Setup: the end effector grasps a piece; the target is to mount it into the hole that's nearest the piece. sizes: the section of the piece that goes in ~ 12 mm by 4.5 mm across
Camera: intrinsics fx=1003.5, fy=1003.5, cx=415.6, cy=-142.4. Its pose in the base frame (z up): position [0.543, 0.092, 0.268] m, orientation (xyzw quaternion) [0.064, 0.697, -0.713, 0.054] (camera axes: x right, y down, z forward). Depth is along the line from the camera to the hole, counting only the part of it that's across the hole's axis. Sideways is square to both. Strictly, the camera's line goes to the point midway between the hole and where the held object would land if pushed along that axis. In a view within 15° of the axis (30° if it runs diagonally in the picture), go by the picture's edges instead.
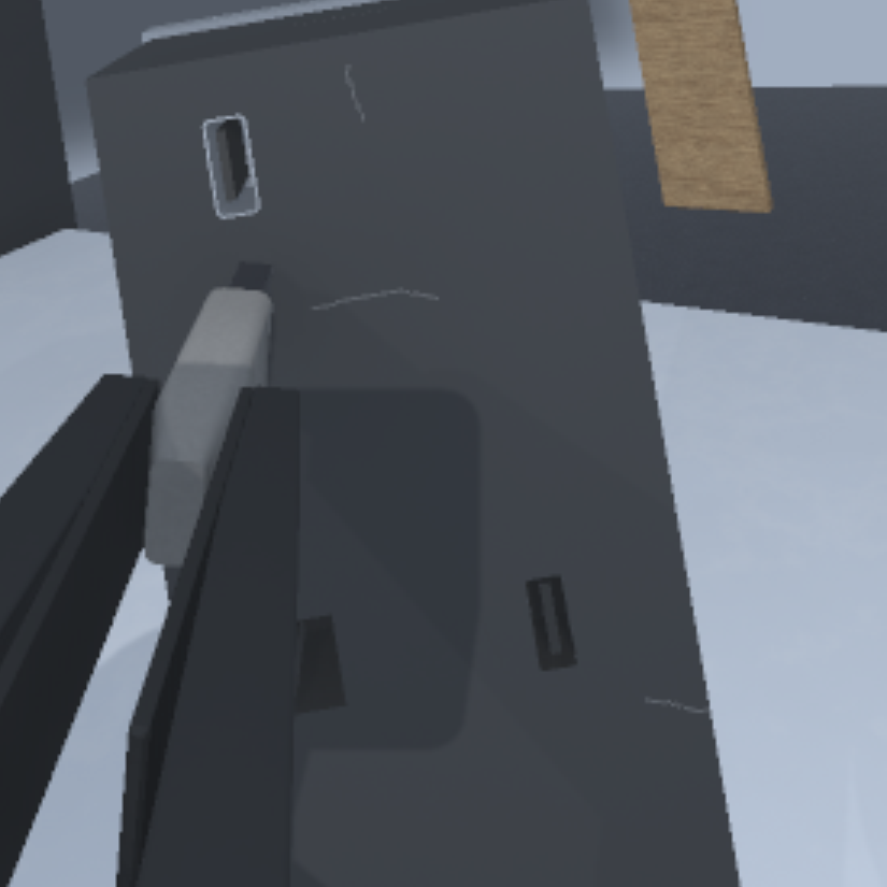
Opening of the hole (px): [231, 166]
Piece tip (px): [252, 306]
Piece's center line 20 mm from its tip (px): [223, 384]
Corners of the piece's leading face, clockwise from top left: [239, 260], [272, 263], [265, 351], [232, 348]
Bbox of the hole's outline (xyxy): [204, 117, 257, 216]
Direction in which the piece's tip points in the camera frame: [0.01, -0.01, 1.00]
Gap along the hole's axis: 0.04 cm
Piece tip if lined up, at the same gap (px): [230, 167]
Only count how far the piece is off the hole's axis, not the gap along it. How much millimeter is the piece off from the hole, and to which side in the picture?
10.8 mm to the right
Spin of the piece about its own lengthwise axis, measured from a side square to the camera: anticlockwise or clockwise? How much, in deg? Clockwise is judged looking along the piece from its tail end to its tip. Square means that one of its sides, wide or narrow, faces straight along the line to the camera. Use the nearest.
Anticlockwise, 16°
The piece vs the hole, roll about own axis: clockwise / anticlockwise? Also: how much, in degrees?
Clockwise, 14°
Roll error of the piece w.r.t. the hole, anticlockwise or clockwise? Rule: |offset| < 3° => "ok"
Clockwise
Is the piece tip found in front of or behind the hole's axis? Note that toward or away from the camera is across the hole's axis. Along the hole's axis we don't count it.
Behind
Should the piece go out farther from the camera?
No
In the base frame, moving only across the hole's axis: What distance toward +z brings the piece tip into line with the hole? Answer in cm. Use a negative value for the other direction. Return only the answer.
1.90
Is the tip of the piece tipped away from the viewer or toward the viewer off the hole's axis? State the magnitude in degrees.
Toward, 2°
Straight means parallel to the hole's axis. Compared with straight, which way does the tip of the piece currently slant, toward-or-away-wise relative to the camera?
Toward the camera
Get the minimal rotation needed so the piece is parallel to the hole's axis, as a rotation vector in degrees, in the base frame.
[2, 0, 1]
